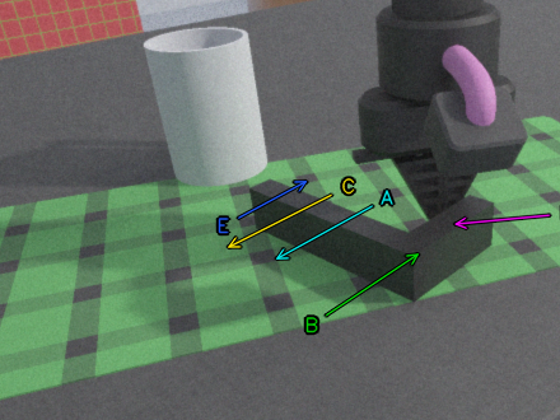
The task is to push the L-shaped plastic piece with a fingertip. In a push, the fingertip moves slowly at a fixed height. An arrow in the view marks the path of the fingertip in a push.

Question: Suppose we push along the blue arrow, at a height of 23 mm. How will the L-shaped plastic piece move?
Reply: It slides, and turns clockwise by about 25° (seen from above).

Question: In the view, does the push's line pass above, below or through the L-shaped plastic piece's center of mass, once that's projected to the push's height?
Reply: Above it

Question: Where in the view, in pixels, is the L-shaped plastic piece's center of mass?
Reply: (369, 235)

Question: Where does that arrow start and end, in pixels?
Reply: From (238, 218) to (305, 181)
